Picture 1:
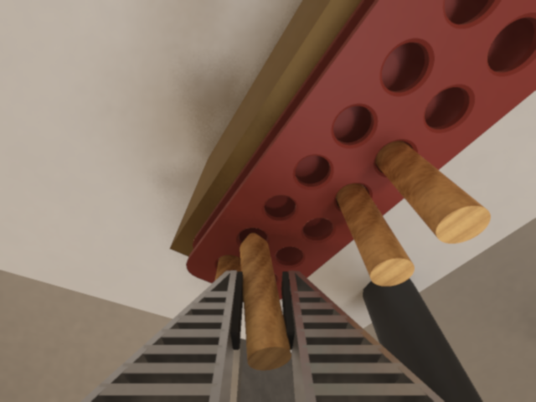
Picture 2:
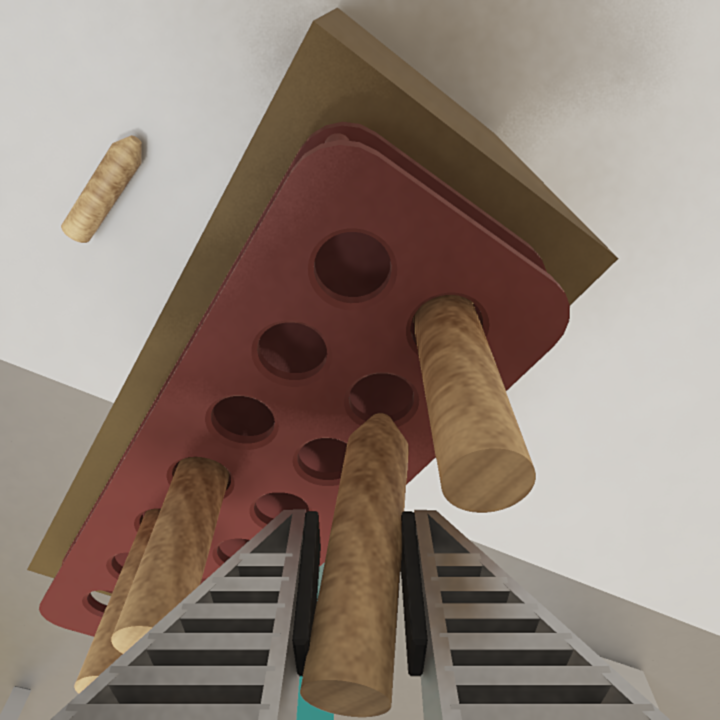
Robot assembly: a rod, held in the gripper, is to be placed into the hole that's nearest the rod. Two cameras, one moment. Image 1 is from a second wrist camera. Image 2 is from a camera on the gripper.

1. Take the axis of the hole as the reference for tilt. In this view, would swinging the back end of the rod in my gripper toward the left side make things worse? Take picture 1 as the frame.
No

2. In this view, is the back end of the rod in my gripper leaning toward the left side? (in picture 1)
No

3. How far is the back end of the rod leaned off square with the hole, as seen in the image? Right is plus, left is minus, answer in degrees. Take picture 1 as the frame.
7.0°

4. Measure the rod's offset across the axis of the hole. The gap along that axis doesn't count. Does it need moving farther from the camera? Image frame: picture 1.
Yes.

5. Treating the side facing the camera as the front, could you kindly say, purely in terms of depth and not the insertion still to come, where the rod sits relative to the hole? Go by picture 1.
In front of it

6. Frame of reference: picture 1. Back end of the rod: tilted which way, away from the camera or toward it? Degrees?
Toward the camera, 3.7°

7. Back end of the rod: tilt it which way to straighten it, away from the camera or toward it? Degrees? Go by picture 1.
Away from the camera, 3.7°
